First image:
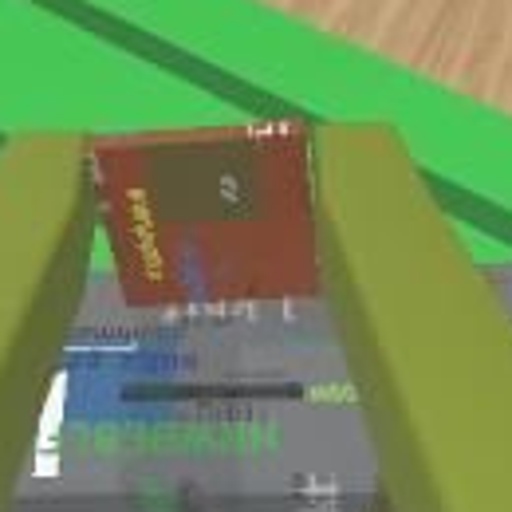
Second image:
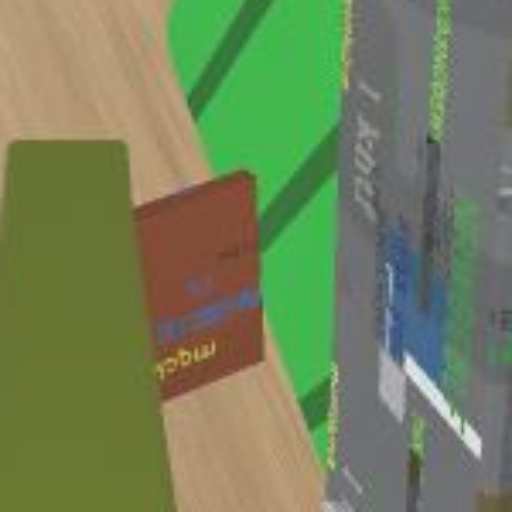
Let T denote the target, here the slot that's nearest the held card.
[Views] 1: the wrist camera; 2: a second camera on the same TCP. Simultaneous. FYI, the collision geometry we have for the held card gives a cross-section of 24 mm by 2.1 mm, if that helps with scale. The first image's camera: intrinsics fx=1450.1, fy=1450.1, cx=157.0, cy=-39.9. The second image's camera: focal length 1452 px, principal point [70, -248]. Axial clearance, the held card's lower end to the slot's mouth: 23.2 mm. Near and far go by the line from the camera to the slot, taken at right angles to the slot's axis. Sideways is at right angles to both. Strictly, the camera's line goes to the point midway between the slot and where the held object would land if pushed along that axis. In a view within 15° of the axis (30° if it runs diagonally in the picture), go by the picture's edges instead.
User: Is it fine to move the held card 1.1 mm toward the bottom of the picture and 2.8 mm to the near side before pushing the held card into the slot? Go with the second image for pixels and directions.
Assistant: No. That move goes the wrong way. Tilt the held card's back end 5 degrees toward the top of the picture, pivoting on its leading end. Move the held card 1.1 mm toward the bottom of the picture and 2.8 mm to the far side. Then slide it straight in.
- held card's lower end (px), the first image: [222, 295]
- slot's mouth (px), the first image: [211, 392]
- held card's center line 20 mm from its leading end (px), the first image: [205, 199]
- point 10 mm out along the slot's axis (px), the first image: [207, 348]
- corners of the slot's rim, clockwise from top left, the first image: [121, 384], [302, 382], [302, 399], [120, 401]
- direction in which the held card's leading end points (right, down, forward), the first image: [0.13, 0.71, 0.69]
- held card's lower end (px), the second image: [256, 265]
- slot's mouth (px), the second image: [428, 228]
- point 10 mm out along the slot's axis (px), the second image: [353, 249]
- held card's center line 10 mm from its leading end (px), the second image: [176, 296]
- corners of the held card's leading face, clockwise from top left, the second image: [247, 167], [257, 177], [265, 360], [256, 348]
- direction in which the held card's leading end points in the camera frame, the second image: [0.91, -0.20, 0.37]
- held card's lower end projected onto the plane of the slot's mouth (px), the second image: [436, 215]
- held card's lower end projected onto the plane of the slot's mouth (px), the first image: [231, 400]
